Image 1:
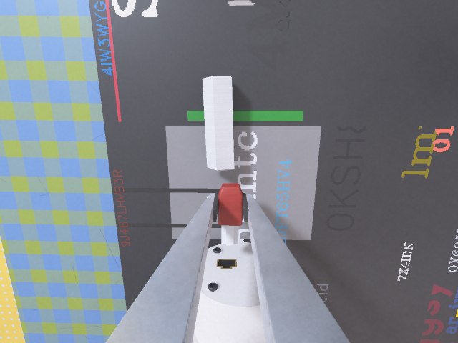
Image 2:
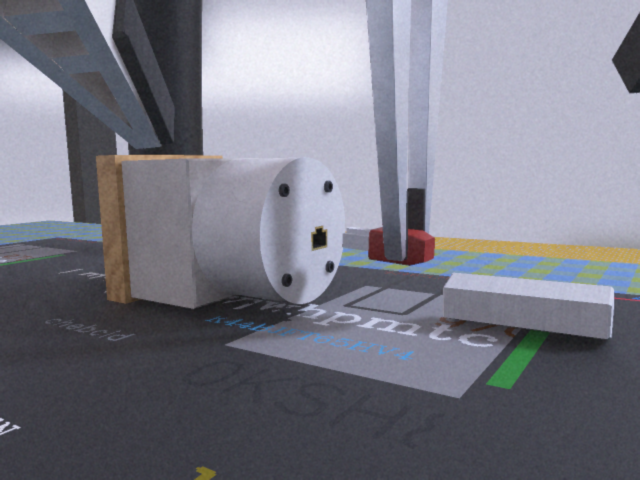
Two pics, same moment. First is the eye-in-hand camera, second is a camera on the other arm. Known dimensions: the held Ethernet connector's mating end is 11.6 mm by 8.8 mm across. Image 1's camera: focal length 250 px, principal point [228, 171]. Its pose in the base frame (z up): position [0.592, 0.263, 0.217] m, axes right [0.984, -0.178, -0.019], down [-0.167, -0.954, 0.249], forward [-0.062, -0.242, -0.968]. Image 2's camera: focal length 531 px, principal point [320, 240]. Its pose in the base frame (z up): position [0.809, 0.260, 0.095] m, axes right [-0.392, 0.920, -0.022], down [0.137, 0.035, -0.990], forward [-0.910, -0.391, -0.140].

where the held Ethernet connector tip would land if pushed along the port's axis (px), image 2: [317, 236]
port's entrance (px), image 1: [226, 262]

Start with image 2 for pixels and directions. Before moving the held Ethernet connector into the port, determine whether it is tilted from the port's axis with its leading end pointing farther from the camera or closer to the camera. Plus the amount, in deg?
0°

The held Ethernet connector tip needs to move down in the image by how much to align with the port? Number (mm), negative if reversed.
1.6

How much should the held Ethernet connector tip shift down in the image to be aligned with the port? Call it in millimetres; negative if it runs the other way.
1.6
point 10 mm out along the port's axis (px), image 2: [336, 241]
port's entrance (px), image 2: [319, 239]
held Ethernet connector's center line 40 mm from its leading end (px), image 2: [427, 249]

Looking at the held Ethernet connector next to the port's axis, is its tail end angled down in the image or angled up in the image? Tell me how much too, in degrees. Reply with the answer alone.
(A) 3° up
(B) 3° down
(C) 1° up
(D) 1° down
B

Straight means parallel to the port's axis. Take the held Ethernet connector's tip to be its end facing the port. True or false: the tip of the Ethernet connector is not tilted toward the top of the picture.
False
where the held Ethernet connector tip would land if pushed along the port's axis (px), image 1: [229, 264]
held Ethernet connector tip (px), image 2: [348, 238]

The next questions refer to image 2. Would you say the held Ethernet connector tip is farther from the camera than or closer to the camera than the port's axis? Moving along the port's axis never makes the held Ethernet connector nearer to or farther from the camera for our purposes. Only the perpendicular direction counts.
closer

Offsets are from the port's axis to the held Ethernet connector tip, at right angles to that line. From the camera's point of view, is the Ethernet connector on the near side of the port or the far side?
The near side.

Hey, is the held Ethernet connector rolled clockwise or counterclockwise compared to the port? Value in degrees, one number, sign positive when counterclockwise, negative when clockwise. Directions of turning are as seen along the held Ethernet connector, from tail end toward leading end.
0
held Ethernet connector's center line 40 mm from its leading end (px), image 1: [230, 186]
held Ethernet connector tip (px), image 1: [229, 242]
